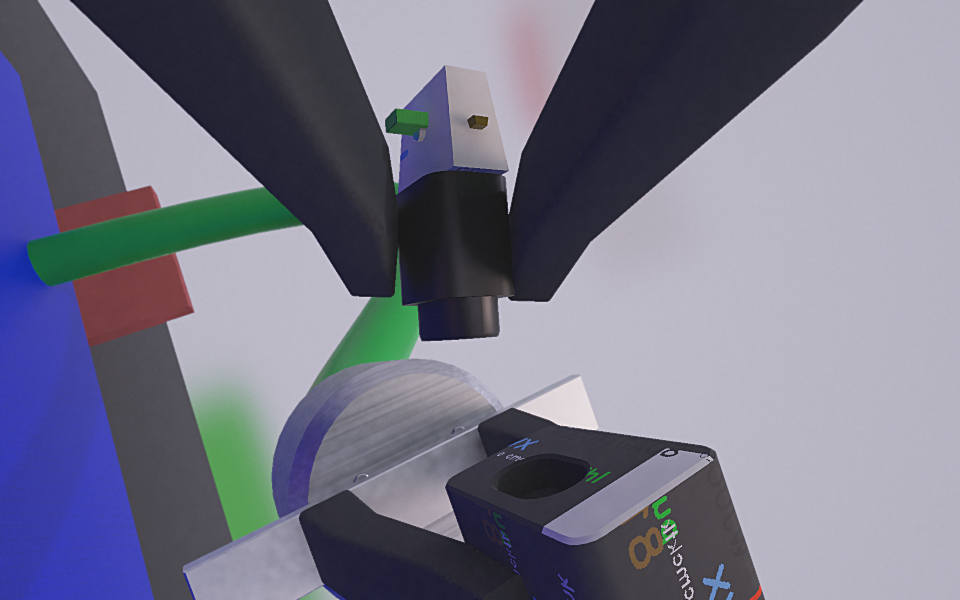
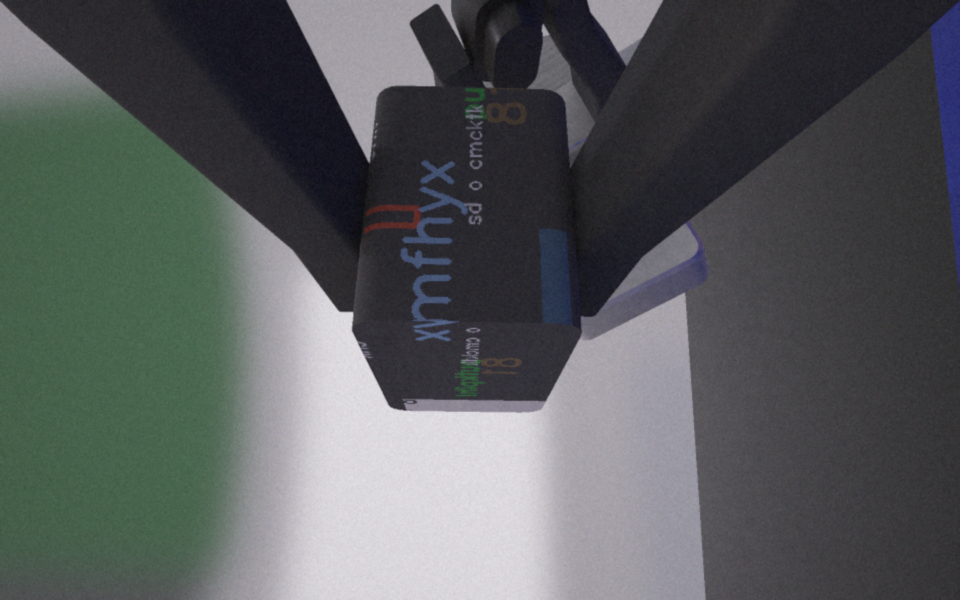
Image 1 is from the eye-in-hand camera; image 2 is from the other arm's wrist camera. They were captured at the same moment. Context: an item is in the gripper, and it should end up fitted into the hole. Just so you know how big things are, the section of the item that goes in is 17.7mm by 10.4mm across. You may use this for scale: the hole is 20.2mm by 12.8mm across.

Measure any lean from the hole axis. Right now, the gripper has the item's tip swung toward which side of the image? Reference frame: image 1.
Left
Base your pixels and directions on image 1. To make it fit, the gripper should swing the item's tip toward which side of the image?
Right
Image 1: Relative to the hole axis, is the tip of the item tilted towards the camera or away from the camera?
Towards
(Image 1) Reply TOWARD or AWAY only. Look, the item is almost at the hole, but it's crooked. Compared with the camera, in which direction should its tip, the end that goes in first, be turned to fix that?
AWAY
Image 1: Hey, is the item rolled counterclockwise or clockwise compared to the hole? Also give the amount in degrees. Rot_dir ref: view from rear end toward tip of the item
Counterclockwise, 1.4°
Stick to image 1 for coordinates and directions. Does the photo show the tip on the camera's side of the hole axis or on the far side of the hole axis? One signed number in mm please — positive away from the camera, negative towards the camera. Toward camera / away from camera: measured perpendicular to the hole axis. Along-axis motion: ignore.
-2.3
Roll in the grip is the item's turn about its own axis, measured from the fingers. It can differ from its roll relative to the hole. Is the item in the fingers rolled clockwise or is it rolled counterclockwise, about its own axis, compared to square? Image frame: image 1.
Counterclockwise
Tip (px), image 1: [458, 339]
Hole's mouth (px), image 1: [538, 474]
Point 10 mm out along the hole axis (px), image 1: [519, 421]
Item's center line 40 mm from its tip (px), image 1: [442, 107]
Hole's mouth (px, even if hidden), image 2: [489, 171]
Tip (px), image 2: [517, 62]
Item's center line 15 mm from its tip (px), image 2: [496, 14]
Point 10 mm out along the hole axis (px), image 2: [489, 129]
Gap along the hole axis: 27.3 mm
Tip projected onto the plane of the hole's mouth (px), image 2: [520, 172]
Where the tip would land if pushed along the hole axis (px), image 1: [511, 489]
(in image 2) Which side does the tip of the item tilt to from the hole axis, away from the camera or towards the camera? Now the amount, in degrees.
Towards, 0.9°
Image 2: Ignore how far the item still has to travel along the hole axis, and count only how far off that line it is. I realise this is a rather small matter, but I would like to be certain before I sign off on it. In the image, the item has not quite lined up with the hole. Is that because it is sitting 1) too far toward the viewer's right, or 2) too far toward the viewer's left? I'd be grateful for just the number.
1
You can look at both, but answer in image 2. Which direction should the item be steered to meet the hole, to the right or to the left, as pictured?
It should be steered to the left.
